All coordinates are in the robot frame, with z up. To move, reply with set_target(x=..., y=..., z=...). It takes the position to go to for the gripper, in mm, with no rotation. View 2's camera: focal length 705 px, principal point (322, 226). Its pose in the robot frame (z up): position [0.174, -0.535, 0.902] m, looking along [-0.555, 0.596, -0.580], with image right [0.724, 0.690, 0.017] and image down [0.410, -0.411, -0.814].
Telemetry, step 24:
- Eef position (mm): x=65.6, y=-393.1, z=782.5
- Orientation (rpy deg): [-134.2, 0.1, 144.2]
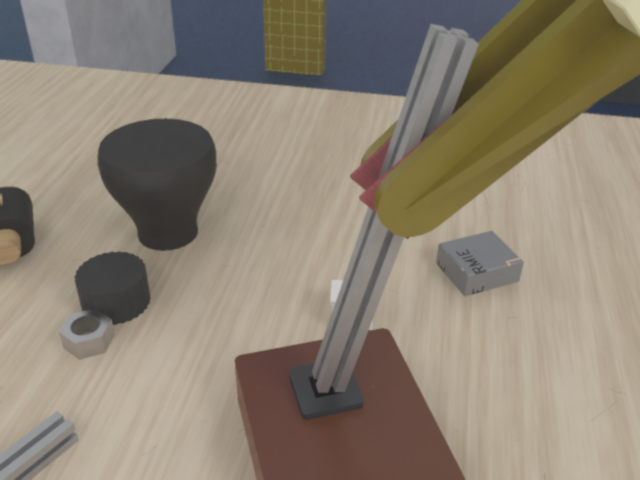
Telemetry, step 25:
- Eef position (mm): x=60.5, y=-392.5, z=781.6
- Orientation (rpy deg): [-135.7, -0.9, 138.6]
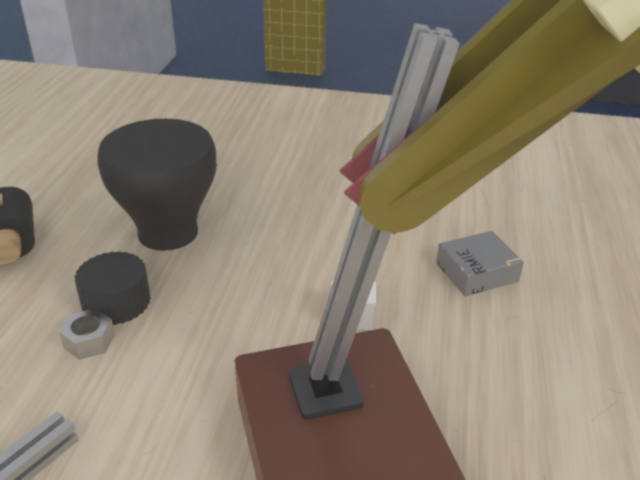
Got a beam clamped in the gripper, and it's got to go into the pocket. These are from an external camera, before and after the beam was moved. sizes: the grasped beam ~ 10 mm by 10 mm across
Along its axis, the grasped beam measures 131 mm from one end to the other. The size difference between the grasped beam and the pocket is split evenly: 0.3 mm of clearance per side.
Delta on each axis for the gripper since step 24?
x=-5.1, y=0.6, z=-0.9
